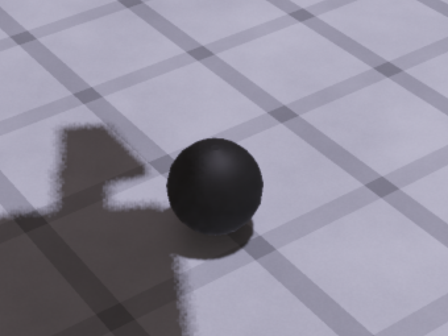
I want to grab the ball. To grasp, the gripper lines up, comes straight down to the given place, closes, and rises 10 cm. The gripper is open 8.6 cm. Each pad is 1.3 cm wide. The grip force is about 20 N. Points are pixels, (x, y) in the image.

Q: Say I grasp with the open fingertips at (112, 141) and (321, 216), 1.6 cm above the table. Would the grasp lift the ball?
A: Yes
